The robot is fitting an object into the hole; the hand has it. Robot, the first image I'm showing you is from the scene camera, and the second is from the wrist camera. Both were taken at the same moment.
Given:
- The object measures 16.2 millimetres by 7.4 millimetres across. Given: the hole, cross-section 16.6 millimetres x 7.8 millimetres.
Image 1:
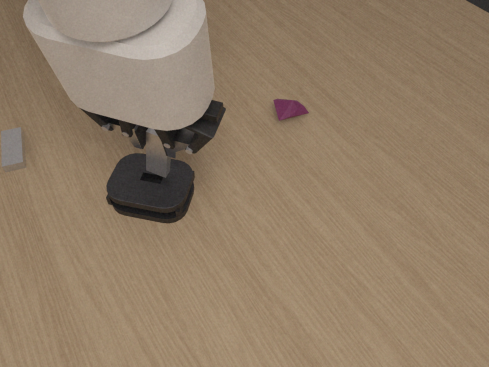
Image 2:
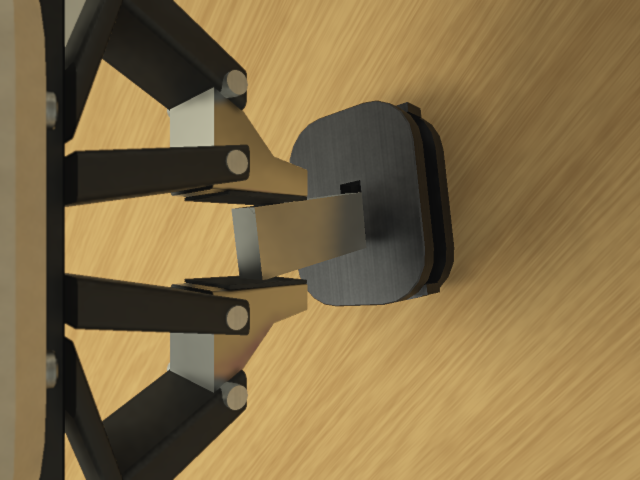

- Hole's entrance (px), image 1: (151, 178)
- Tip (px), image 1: (158, 170)
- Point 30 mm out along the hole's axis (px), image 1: (145, 151)
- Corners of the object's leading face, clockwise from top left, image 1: (150, 163), (169, 170), (165, 177), (146, 170)
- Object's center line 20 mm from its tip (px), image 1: (158, 154)
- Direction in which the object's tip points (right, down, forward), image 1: [-0.19, 0.58, 0.79]
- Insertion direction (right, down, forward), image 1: [-0.04, 0.61, 0.79]
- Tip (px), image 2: (353, 220)
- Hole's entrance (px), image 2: (352, 208)
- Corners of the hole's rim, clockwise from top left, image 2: (339, 184), (360, 179), (365, 233), (344, 236)
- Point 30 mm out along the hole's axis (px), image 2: (286, 202)
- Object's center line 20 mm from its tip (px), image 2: (311, 229)
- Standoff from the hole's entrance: 5.7 mm
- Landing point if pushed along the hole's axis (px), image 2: (364, 221)
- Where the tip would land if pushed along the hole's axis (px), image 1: (159, 175)

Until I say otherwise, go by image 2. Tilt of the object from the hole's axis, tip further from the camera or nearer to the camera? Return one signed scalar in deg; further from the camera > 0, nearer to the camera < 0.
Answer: 2

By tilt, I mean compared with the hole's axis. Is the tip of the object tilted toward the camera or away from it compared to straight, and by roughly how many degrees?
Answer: Away from the camera, 2°

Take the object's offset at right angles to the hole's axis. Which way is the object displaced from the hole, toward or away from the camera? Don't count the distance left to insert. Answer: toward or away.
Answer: toward

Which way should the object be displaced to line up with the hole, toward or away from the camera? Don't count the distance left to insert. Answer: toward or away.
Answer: away

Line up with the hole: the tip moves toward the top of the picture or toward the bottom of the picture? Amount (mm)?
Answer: 3.6 mm up

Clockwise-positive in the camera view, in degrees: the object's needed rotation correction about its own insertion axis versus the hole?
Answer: -7°

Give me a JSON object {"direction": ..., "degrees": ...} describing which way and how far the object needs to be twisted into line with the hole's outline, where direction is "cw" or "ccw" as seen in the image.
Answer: {"direction": "ccw", "degrees": 7}

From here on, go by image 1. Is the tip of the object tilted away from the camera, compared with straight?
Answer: Yes

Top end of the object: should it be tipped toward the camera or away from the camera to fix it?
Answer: away
